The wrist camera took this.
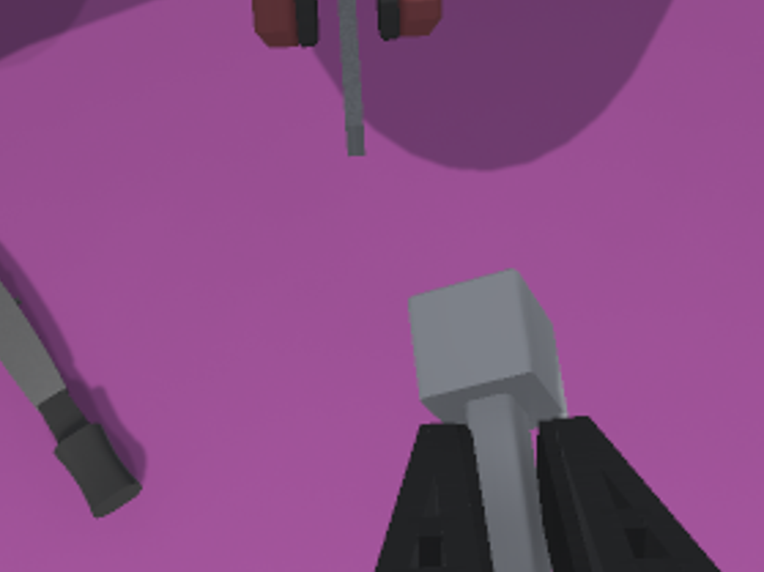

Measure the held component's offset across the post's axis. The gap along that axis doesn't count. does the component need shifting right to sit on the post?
no
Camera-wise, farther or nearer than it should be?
Nearer
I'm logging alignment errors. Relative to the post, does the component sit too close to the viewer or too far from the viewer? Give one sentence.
It sits too close to the viewer.
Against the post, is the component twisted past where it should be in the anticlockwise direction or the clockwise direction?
anticlockwise
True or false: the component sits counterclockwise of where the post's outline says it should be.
True.
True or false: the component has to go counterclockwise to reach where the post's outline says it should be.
False.
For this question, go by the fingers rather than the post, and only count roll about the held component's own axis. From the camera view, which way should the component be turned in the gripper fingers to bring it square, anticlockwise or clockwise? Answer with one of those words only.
clockwise
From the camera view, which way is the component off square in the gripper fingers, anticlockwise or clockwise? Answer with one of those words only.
anticlockwise
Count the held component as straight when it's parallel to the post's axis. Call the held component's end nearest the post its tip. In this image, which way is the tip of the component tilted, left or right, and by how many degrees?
Left, 3 degrees
